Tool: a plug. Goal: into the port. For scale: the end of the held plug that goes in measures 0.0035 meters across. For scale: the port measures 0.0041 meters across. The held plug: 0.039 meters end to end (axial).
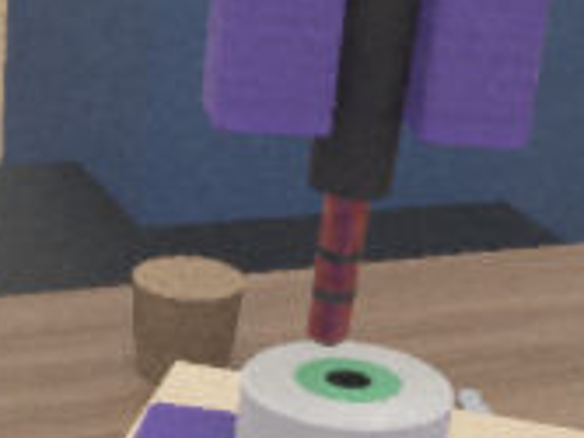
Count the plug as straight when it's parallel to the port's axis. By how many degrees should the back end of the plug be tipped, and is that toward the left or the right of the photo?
2°, toward the left.
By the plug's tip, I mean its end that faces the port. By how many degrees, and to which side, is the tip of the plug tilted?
2° to the left
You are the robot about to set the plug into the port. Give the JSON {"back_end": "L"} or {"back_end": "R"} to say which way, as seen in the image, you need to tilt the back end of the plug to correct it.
{"back_end": "L"}
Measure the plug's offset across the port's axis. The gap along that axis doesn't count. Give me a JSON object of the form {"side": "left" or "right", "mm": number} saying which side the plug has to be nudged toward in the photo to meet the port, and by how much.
{"side": "right", "mm": 2.2}
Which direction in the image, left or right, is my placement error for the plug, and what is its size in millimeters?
Left, 2.2 mm
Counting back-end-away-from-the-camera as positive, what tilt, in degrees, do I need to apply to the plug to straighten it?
6 degrees
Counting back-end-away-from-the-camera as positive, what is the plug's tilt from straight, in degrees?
-6 degrees
